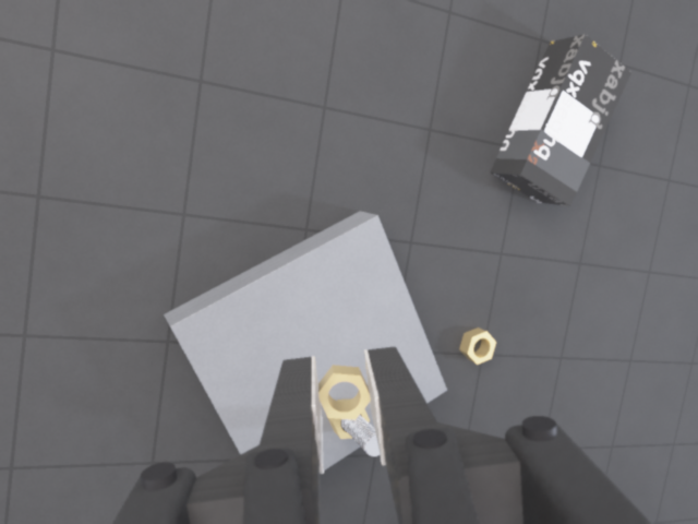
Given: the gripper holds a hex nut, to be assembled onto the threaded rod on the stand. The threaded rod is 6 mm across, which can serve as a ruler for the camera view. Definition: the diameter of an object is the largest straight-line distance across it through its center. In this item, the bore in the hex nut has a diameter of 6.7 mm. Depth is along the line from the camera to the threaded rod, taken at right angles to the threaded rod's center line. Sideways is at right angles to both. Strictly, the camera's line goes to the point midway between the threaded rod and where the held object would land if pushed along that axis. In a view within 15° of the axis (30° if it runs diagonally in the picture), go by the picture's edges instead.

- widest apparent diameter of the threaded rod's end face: 23 px
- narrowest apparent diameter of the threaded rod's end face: 18 px
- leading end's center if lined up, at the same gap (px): x=412, y=482
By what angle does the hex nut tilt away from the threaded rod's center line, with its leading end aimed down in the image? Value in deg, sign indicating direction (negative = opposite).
-16
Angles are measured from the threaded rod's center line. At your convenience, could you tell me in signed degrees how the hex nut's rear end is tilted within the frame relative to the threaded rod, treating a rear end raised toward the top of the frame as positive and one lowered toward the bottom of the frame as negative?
-16°
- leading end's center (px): x=343, y=386
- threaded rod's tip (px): x=376, y=446
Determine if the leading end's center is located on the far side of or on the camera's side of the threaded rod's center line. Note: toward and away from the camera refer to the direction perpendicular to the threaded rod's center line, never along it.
camera's side
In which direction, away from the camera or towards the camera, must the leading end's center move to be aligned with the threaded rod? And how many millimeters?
away, 30.5 mm
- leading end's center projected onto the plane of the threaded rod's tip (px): x=311, y=359
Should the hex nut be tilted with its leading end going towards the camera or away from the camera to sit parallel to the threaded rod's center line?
towards
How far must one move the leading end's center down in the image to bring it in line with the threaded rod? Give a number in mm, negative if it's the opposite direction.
4.6
